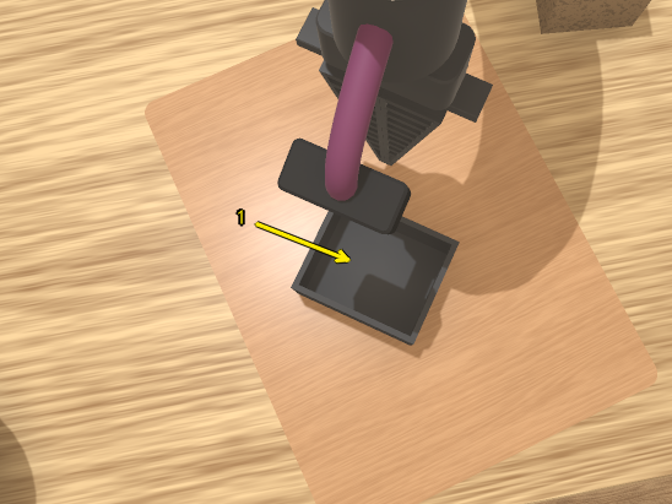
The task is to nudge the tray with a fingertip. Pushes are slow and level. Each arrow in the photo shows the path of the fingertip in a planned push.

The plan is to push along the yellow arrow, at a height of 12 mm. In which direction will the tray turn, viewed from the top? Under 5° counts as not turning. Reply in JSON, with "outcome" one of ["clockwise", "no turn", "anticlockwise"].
{"outcome": "no turn"}
